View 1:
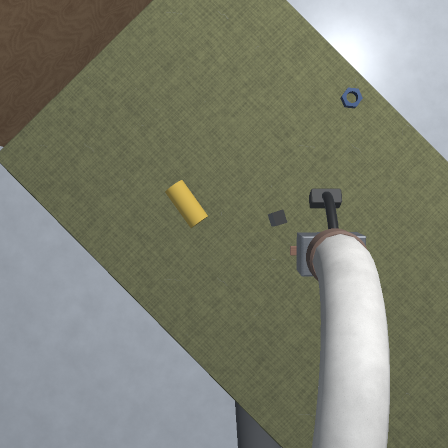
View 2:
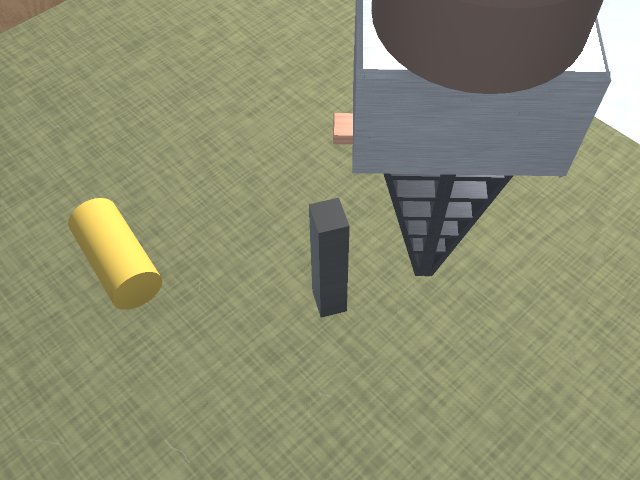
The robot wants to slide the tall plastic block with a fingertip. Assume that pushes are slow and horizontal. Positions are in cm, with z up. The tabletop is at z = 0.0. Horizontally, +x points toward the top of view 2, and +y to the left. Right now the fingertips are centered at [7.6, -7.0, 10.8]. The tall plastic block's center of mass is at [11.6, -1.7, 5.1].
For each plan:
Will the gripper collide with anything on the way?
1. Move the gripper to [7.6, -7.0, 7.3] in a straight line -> No
